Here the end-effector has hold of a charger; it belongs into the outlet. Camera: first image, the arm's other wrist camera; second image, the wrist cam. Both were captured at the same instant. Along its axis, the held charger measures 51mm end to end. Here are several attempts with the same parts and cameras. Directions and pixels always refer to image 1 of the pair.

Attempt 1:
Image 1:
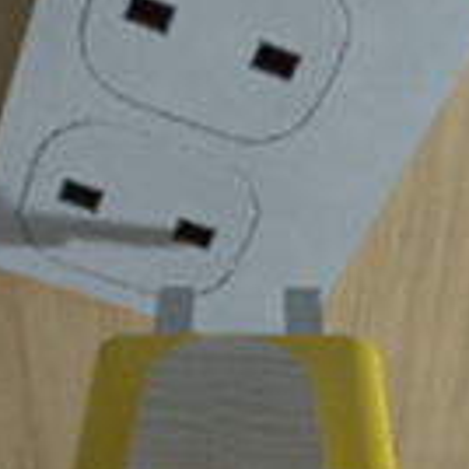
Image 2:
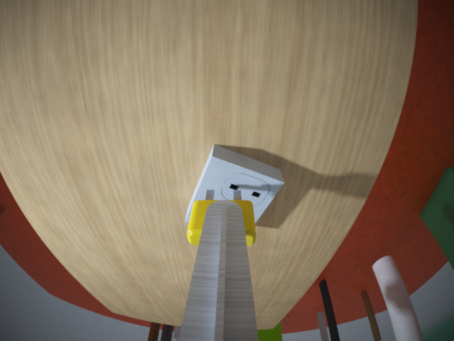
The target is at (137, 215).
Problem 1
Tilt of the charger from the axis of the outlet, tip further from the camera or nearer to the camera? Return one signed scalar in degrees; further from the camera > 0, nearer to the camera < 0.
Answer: 0
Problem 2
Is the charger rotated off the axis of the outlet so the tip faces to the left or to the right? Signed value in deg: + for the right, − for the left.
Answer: 0
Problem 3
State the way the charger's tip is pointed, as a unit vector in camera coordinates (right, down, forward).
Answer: [0.03, -0.56, 0.83]

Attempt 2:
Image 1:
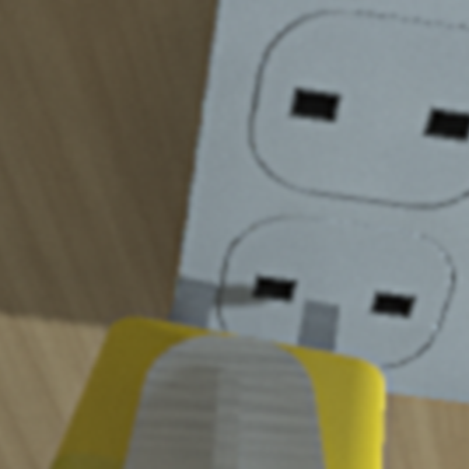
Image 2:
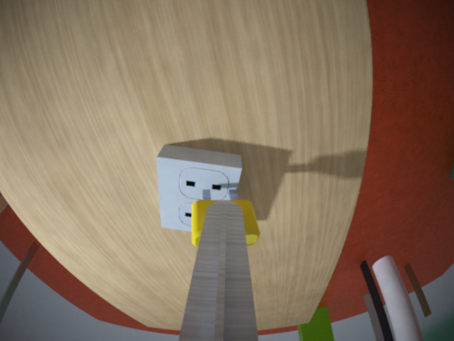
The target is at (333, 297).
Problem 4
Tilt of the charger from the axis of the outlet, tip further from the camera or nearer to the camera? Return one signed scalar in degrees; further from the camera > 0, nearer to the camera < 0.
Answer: 2
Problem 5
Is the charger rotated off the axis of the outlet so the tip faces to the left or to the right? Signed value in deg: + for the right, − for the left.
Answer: 8
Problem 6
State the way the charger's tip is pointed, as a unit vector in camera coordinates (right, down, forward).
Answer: [0.16, -0.54, 0.82]

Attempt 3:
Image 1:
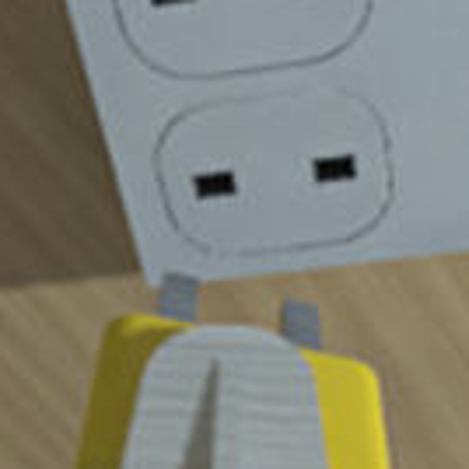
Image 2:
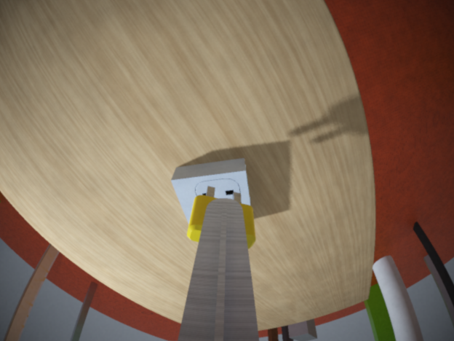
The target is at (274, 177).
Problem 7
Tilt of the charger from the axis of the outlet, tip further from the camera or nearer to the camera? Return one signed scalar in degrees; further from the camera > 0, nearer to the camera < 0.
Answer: 0
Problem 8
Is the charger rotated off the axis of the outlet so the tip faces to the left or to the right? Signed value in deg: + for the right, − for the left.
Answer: 0
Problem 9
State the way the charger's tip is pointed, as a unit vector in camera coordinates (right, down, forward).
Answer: [0.03, -0.56, 0.83]

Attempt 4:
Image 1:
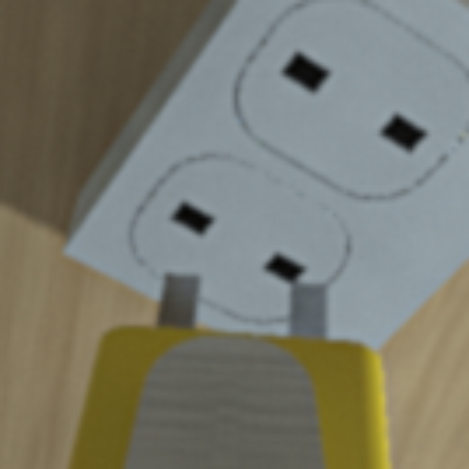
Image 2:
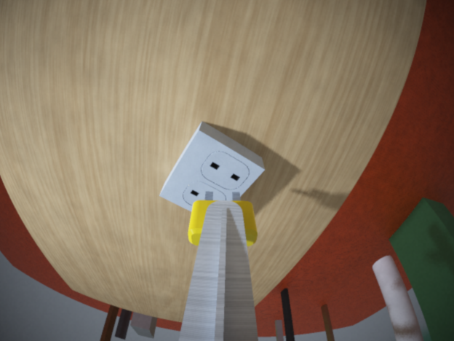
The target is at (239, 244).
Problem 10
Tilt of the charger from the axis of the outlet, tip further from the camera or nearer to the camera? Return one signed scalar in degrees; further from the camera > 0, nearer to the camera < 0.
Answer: -3
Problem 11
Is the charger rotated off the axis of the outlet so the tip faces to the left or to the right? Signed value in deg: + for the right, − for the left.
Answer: 2
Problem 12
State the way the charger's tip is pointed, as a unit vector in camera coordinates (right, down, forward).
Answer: [0.07, -0.61, 0.79]

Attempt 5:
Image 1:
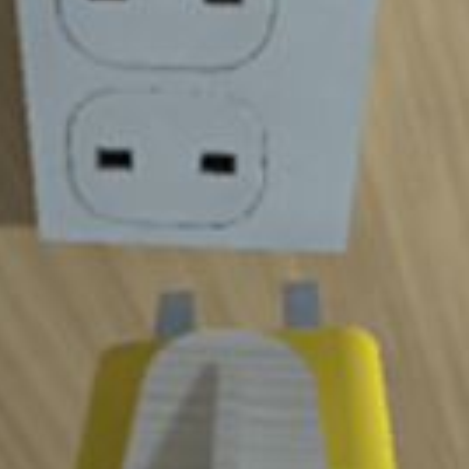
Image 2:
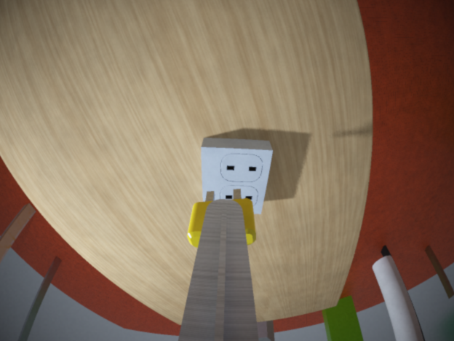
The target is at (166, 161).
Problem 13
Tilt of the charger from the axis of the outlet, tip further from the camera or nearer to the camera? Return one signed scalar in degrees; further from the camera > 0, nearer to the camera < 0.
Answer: 0
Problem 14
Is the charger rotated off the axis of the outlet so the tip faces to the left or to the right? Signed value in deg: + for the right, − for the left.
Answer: 0
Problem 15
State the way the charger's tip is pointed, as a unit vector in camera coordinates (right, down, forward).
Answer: [0.03, -0.56, 0.83]

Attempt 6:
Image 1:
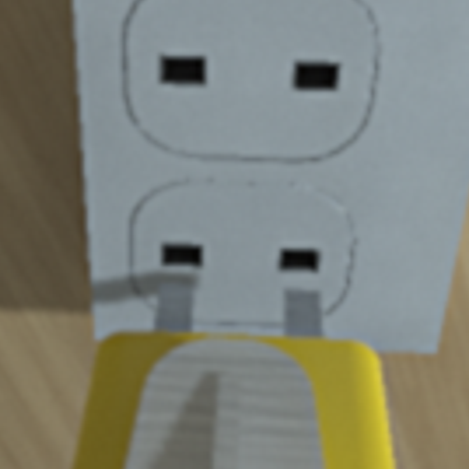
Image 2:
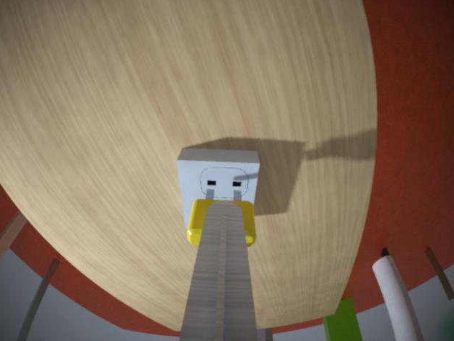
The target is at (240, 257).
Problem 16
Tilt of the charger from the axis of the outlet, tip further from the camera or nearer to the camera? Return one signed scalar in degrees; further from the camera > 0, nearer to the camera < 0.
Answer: 0
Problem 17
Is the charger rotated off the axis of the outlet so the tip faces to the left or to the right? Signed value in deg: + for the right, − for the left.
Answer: 0
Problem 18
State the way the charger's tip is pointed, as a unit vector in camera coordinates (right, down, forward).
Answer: [0.03, -0.56, 0.83]
